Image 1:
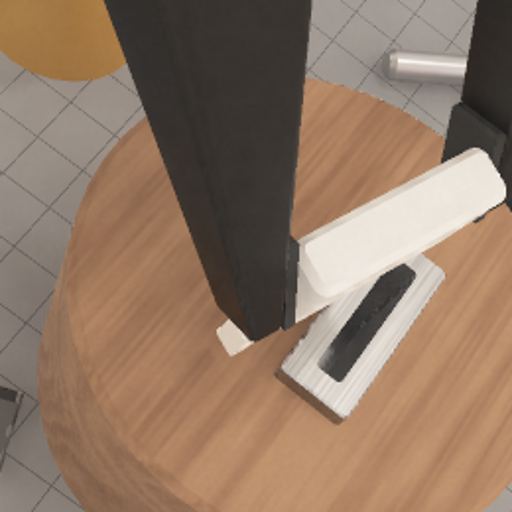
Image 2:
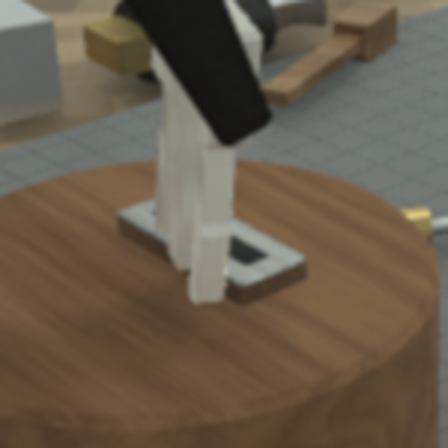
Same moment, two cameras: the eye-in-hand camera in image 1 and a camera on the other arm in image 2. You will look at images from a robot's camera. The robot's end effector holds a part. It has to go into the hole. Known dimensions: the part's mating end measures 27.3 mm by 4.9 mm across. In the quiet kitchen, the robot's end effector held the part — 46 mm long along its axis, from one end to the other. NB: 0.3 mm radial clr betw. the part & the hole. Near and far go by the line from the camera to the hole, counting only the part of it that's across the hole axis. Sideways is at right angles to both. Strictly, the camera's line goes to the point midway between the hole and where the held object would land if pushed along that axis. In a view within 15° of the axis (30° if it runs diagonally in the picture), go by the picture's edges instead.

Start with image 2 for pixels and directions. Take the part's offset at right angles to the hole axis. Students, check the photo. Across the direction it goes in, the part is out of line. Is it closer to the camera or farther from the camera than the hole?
Closer

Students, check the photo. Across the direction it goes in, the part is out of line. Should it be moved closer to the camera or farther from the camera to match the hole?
Farther

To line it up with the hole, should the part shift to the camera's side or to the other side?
the other side

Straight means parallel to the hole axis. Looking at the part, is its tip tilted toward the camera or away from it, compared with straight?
away

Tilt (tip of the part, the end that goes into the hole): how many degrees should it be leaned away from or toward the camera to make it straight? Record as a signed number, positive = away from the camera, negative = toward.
-2°

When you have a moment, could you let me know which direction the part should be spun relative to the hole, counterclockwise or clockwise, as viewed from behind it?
Counterclockwise

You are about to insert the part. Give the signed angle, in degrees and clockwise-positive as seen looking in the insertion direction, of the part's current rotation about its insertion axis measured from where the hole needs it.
+21°

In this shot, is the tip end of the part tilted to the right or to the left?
It's tilted to the left.

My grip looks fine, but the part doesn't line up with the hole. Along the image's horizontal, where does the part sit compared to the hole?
To the left of it.
